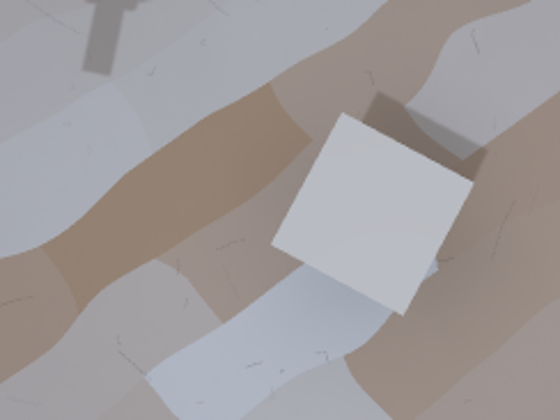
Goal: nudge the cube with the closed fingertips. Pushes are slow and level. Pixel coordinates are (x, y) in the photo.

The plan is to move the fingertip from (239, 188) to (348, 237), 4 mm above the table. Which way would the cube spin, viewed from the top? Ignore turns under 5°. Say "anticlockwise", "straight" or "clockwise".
anticlockwise

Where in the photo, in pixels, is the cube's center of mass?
(378, 219)

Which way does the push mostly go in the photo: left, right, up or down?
right
